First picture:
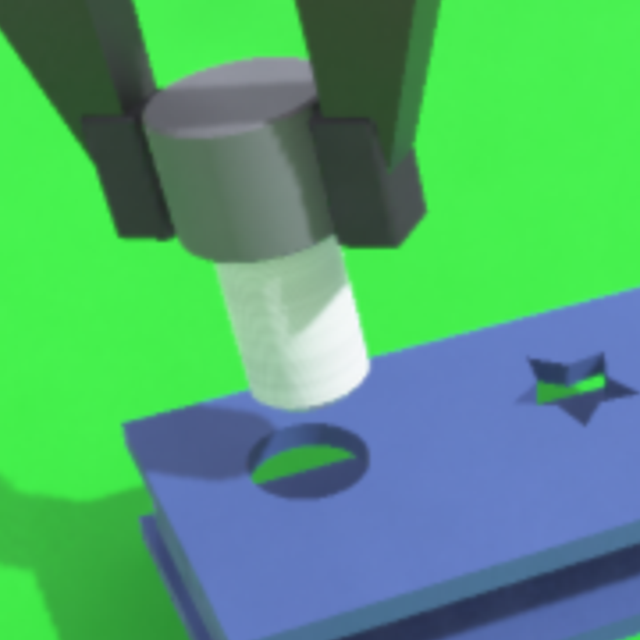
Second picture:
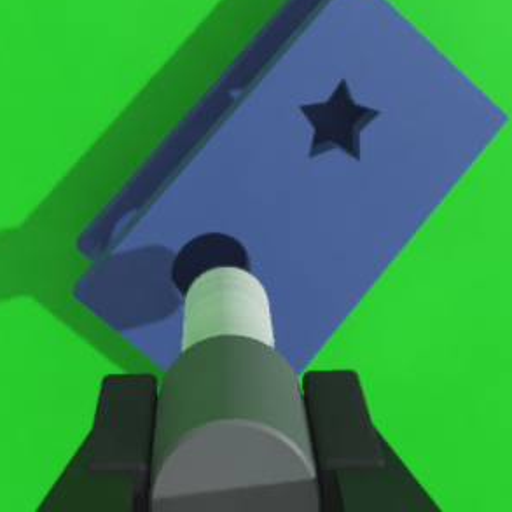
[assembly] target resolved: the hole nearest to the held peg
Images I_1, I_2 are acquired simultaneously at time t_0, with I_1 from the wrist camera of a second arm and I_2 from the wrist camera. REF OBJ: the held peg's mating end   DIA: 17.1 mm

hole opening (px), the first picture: (308, 460)
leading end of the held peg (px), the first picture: (312, 386)
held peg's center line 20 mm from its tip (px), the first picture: (279, 262)
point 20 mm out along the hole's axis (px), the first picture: (297, 347)
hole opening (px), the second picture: (211, 272)
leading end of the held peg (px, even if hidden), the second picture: (226, 302)
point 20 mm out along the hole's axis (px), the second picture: (228, 334)
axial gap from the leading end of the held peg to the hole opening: 12.7 mm
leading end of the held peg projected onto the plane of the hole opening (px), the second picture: (215, 266)
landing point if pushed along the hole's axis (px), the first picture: (318, 456)
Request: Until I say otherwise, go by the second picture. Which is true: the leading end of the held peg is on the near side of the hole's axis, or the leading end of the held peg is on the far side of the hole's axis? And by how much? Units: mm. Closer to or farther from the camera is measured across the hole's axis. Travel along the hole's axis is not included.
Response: near side, 1.1 mm
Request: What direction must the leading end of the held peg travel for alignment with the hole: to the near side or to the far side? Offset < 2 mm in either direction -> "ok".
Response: ok
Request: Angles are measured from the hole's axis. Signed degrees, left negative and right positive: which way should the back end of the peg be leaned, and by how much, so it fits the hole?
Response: +9°
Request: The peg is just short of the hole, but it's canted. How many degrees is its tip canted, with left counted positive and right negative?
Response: -9°
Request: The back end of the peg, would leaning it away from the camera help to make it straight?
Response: Yes
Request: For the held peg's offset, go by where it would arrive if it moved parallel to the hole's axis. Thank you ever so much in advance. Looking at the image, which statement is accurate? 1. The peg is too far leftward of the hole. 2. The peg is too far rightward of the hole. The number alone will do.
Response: 2
